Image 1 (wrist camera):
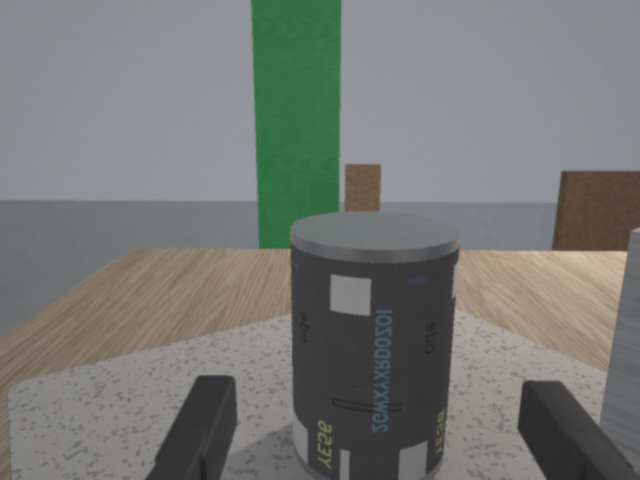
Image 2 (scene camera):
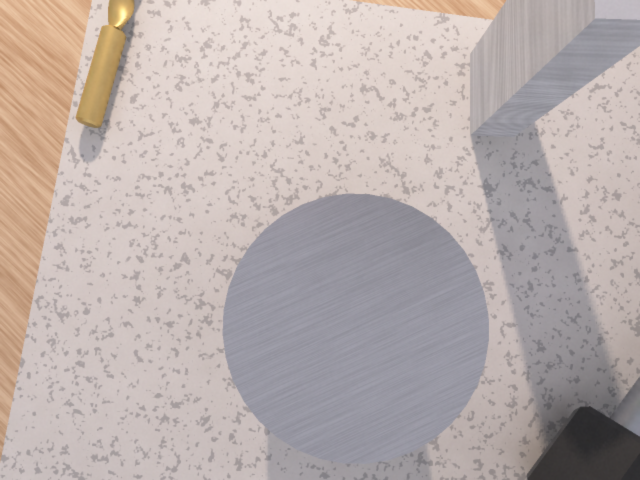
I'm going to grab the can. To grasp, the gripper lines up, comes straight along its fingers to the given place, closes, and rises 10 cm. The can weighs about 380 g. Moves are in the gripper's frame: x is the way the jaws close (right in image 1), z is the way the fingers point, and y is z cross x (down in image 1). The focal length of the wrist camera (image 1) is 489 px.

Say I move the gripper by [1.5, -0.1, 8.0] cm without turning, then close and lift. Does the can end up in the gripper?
No
